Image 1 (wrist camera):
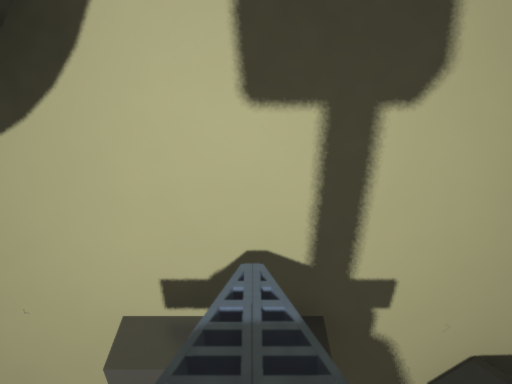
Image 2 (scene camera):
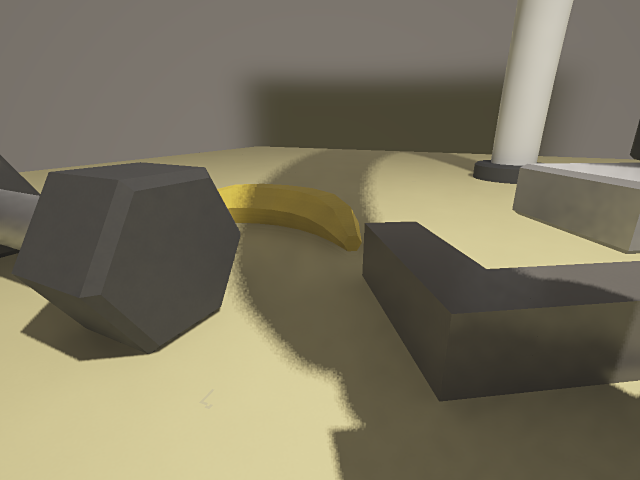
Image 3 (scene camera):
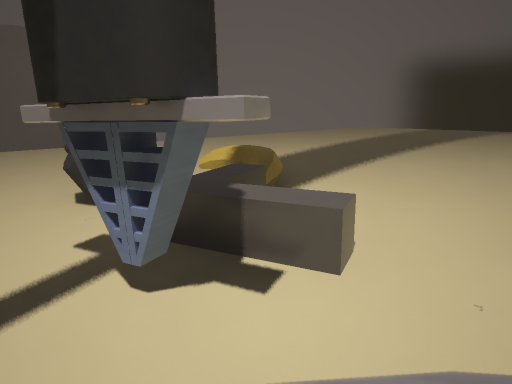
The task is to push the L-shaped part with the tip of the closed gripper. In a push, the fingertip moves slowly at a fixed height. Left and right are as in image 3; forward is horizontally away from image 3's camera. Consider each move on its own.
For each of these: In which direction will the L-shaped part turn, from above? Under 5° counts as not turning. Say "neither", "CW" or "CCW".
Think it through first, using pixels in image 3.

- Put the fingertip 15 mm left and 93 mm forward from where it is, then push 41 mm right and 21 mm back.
Center of mass: (238, 206)
Path: (169, 192) to (233, 200)
Looking along the push, its line passes 13 mm left of the center of mass.
Pushing on the left turns it clockwise.
Answer: CW

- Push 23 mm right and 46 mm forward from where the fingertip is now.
Center of mass: (238, 206)
Path: (145, 257) to (224, 215)
The line of the push goes through the center of mass.
That leaves almost no lever to turn it.
Answer: neither

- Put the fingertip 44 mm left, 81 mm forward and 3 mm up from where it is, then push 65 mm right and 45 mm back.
Center of mass: (238, 206)
Path: (113, 193) to (218, 214)
Looking along the push, its line passes 21 mm right of the center of mass.
Pushing on the right turns it counterclockwise.
Answer: CCW

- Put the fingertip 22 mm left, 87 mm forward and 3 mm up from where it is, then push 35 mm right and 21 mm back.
Center of mass: (238, 206)
Path: (154, 191) to (208, 199)
The line of the push goes through the center of mass.
That leaves almost no lever to turn it.
Answer: neither

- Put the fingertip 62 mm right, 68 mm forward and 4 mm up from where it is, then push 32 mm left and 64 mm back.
Center of mass: (238, 206)
Path: (300, 194) to (233, 240)
Looking along the push, its line passes 24 mm left of the center of mass.
Pushing on the left turns it clockwise.
Answer: CW

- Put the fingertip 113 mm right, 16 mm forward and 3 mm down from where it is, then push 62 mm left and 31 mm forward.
Center of mass: (238, 206)
Path: (447, 240) to (282, 219)
Looking along the push, its line passes 1 mm right of the center of mass.
That leaves almost no lever to turn it.
Answer: neither

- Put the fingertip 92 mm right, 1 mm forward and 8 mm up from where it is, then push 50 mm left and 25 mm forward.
Center of mass: (238, 206)
Path: (412, 229) to (264, 211)
Looking along the push, its line passes 21 mm left of the center of mass.
Pushing on the left turns it clockwise.
Answer: CW

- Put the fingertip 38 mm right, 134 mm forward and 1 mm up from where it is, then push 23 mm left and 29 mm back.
Center of mass: (238, 206)
Path: (255, 177) to (219, 186)
Looking along the push, its line passes 42 mm right of the center of mass.
Pushing on the right turns it counterclockwise.
Answer: CCW
